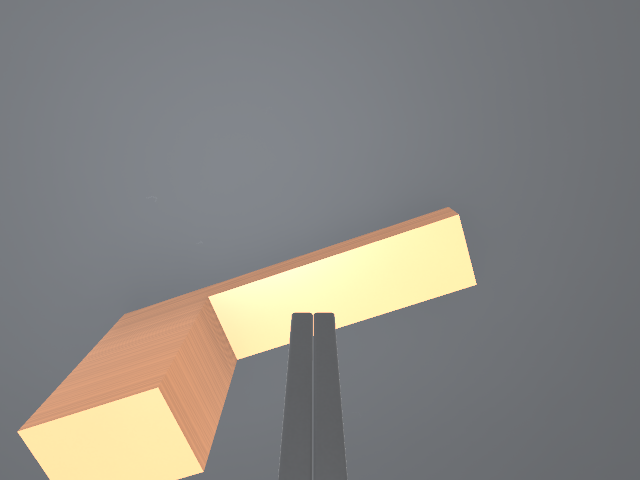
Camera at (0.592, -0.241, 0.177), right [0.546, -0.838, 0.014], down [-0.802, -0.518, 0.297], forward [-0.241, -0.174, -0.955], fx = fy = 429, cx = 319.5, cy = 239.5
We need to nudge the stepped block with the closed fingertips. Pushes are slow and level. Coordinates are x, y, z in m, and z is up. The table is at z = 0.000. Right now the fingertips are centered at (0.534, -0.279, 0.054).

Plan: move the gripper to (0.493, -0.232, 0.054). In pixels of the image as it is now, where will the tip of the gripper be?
(123, 357)

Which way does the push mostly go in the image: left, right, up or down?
left

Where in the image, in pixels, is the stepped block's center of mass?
(217, 346)

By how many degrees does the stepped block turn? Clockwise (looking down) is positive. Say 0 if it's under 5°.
-10

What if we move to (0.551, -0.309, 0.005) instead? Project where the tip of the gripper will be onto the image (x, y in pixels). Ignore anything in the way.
(393, 279)

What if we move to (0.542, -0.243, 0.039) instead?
(236, 241)

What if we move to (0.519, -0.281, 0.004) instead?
(299, 303)

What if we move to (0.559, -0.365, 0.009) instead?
(507, 332)

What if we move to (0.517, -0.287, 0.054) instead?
(306, 380)

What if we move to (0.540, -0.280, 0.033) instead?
(326, 292)
